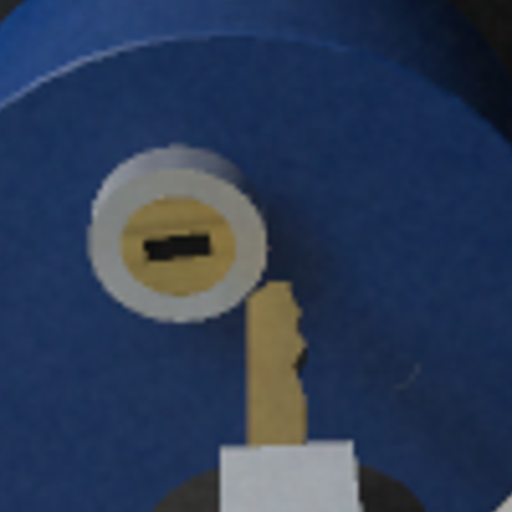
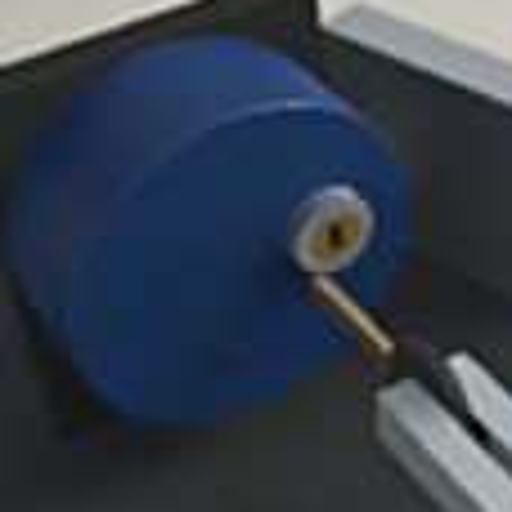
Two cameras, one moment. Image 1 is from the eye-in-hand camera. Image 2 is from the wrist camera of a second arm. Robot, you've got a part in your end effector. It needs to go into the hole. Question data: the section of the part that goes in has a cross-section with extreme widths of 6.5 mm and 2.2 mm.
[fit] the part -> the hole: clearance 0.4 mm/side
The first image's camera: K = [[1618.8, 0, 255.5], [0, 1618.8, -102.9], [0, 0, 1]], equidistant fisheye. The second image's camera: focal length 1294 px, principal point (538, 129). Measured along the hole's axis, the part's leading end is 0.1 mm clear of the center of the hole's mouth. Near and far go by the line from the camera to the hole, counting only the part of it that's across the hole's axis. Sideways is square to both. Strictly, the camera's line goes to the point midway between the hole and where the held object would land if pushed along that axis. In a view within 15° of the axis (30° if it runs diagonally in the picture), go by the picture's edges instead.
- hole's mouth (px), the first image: (177, 247)
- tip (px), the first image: (280, 290)
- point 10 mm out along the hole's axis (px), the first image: (173, 296)
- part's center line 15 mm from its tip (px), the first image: (282, 368)
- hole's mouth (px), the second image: (335, 236)
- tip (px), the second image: (313, 283)
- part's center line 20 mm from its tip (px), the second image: (362, 332)
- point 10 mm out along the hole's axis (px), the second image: (360, 259)
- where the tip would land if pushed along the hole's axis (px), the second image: (313, 283)
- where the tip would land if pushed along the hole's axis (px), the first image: (280, 289)

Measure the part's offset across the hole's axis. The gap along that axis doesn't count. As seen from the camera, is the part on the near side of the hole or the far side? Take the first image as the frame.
far

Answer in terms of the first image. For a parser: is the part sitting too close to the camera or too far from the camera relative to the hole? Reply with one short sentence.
It is too far from the camera.

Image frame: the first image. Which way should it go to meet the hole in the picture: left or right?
Left

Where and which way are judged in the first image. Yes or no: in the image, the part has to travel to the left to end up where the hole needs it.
Yes

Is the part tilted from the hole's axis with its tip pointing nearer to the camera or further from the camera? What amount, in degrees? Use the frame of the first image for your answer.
0°

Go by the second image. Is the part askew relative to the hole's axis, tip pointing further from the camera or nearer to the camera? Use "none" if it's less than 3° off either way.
none
